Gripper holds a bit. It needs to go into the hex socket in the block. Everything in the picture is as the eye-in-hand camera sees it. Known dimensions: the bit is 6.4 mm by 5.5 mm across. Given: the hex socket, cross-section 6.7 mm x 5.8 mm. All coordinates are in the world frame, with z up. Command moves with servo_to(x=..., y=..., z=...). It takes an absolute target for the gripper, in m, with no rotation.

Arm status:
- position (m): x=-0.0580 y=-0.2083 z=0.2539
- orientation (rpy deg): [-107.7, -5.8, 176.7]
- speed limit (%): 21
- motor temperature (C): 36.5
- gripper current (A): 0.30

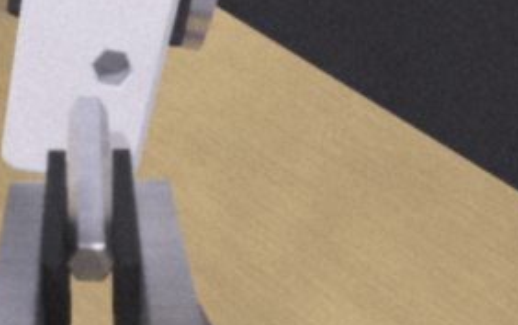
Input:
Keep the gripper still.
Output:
servo_to(x=-0.0580, y=-0.2083, z=0.2539)

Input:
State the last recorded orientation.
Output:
[-107.7, -5.8, 176.7]
